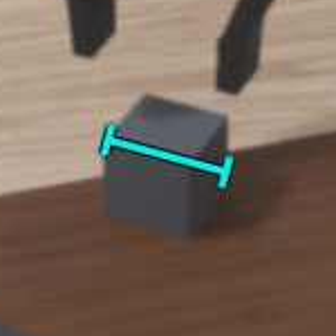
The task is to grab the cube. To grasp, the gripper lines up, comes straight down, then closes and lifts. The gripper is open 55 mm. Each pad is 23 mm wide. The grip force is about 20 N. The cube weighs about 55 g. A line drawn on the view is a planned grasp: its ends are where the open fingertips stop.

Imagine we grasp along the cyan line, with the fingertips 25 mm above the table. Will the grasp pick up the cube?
Yes.
